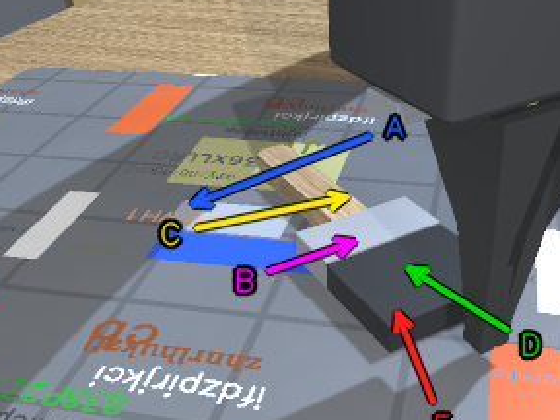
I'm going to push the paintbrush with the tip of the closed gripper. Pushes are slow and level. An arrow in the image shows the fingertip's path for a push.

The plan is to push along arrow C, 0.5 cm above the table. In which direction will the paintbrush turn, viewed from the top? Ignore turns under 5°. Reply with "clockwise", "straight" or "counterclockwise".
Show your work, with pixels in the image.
The push goes from [197, 228] to [345, 197].
In the image, it goes mostly right.
The center of mass is at [364, 237].
The push's line passes above the center of mass.
Pushing right, above the center of mass, turns it clockwise.
Answer: clockwise
